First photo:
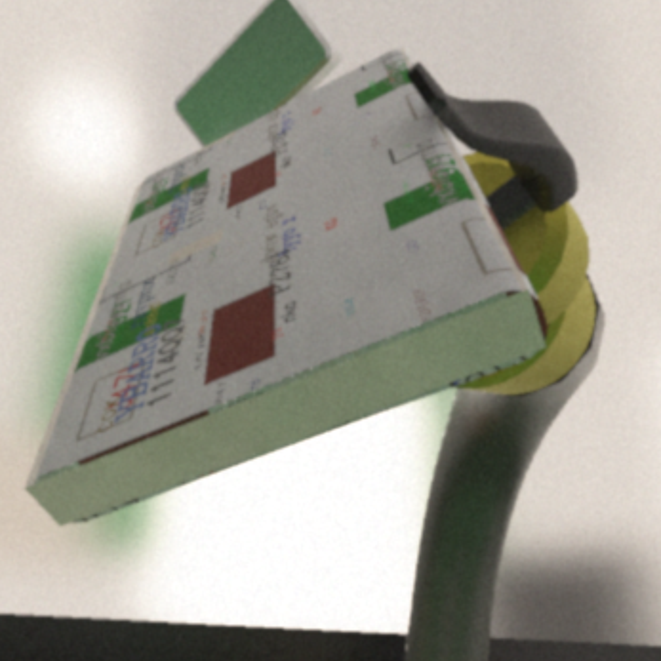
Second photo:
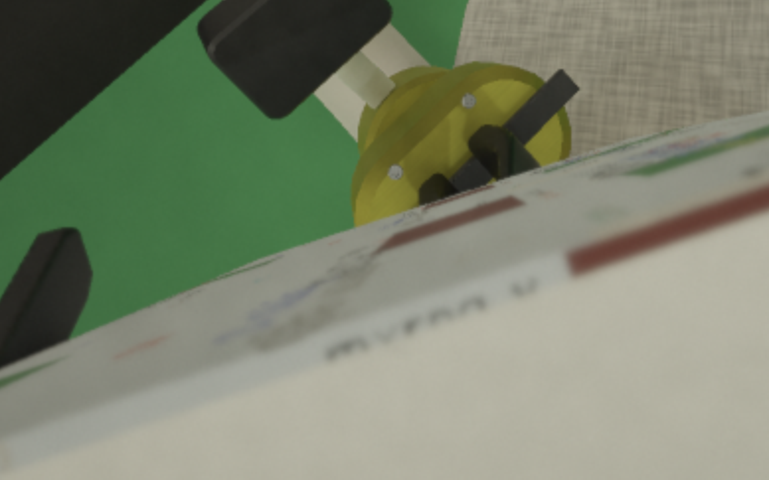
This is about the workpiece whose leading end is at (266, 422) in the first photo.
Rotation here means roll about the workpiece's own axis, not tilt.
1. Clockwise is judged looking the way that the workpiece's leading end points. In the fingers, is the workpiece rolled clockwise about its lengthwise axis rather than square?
No

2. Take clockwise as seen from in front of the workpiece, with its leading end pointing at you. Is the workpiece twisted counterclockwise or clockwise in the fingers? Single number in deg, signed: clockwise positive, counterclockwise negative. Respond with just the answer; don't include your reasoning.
17
